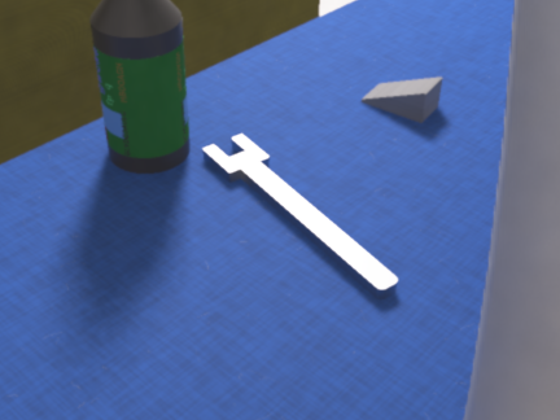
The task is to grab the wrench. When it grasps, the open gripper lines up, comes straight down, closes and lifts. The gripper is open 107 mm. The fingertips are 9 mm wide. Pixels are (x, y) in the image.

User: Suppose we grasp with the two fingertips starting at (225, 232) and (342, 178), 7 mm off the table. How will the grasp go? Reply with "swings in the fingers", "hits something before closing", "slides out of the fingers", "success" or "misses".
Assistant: success
